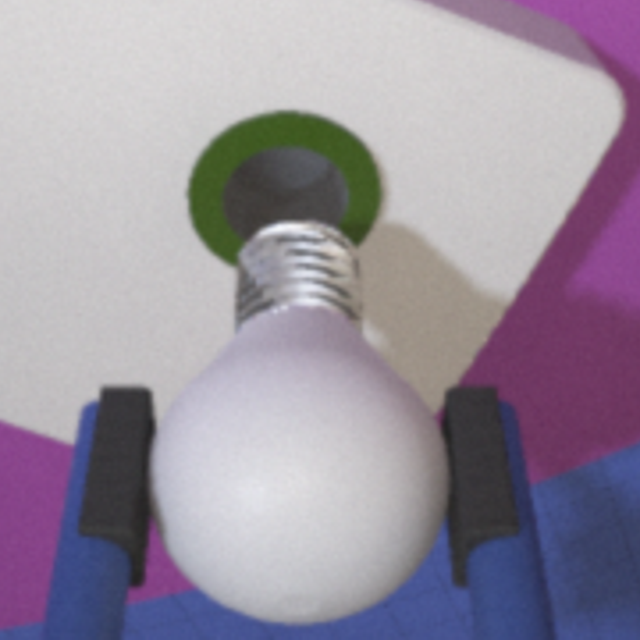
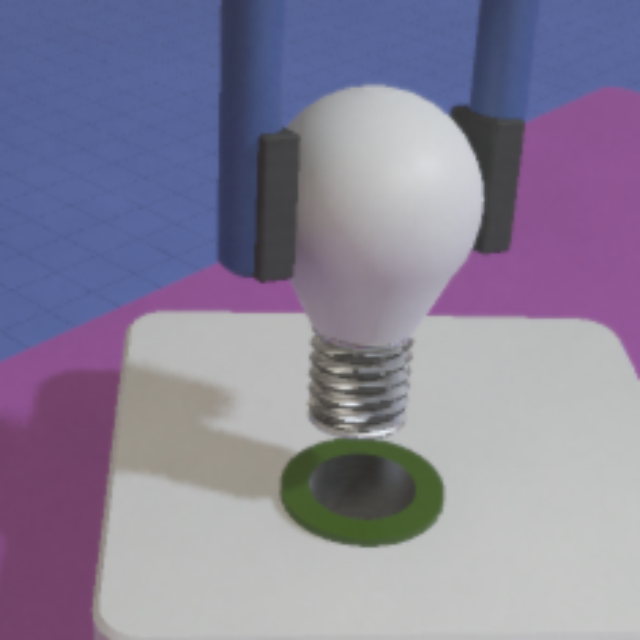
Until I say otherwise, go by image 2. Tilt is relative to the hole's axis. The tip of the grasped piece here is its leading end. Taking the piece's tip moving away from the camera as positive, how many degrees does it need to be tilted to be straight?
10°
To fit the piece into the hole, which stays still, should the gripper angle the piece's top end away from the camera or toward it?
Angle the top end 10 degrees toward the camera.
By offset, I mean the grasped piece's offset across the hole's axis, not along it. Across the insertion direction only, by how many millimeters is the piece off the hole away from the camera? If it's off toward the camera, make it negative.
+1 mm
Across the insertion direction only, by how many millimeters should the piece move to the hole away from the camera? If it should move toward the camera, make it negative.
-1 mm
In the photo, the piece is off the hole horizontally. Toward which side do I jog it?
The right side
